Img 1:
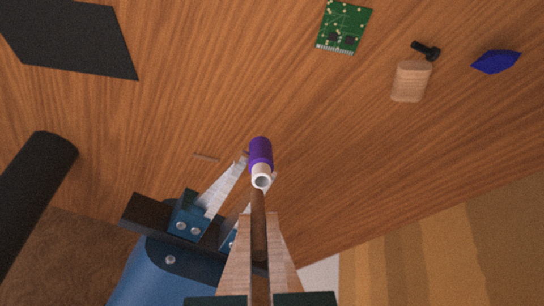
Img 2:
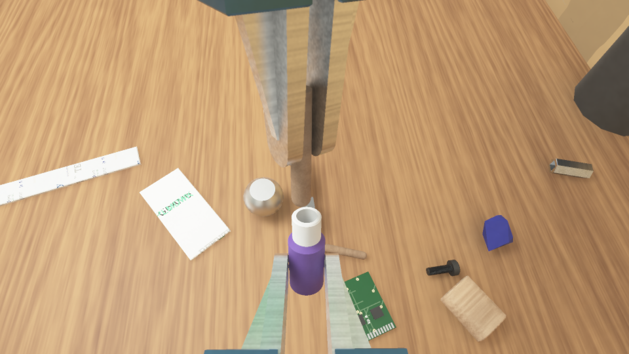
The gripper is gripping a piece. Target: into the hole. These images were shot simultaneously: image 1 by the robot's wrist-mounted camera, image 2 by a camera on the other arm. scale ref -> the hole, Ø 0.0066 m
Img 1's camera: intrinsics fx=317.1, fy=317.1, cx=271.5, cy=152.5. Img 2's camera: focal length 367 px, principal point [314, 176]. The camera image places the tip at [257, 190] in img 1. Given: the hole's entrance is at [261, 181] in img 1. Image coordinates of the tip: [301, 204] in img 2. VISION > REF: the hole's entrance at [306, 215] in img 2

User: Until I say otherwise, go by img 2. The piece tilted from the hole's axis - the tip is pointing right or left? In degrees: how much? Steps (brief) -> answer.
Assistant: Tip at [301, 204]
10 mm back along its center line: [301, 177]
If it were straight, that would be at [301, 177]
The difference has a component of 0.0 px left
At about 3.53 px/mm, that's 0.0 / 3.53 = 0.0 mm
Its tail end leans asin(0.0 / 10) = 0° that way
=> 0 degrees
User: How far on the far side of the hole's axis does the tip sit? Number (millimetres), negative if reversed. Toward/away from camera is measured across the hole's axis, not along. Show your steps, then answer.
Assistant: Img 2: tip at [301, 204], hole at [306, 215]
Img 1: tip at [257, 190], hole at [261, 181]
Let g be the gap along the axis, d the offset away from img 2's camera, and s the offset to the right in img 2
s ≈ -1.6 mm
In img 2 it looks 3.3 mm out along the axis: 0.75 g + 0.67 d + 0.01 s = 3.3
In img 1 it looks 3.9 mm out along the axis: 0.61 g - 0.67 d + 0.43 s = 3.9
Solving: g = 5.8 mm, d = -1.6 mm
=> -1.6
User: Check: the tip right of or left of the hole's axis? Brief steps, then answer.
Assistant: Tip at [301, 204], hole at [306, 215]
Gap along the axis ≈ 5.8 mm
Pushed straight in, it lands at [301, 219]
Its miss has a component of 5.3 px left
Scale that way ≈ 3.22 px/mm
Offset = 5.3 / 3.22 = 1.6 mm
=> Left
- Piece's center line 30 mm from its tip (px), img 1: [259, 242]
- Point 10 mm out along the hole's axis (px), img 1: [262, 195]
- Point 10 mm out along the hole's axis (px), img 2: [306, 190]
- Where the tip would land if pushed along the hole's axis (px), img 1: [256, 182]
